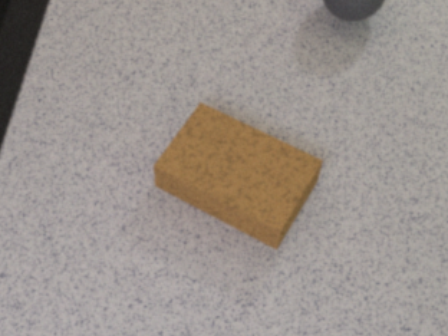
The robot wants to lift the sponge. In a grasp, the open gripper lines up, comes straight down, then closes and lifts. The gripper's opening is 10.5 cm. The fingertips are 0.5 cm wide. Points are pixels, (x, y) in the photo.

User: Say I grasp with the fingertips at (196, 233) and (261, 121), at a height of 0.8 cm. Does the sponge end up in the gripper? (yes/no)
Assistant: yes
